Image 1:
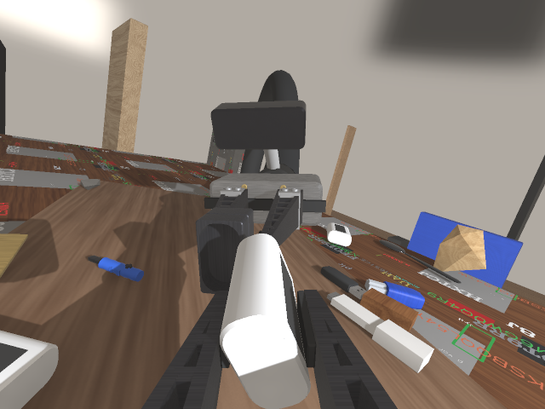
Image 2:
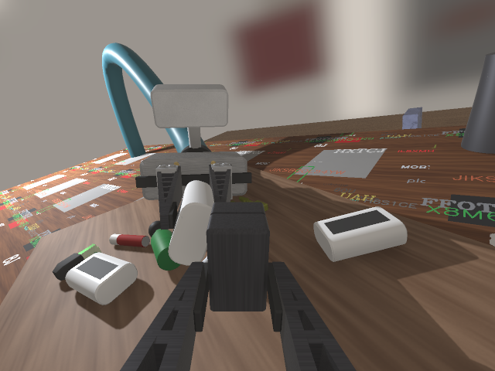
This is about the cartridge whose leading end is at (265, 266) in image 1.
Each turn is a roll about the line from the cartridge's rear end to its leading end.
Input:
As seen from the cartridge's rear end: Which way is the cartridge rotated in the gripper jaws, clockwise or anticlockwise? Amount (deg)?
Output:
20 deg anticlockwise
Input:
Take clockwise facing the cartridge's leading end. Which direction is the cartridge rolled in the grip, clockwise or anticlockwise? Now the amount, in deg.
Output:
20 deg clockwise
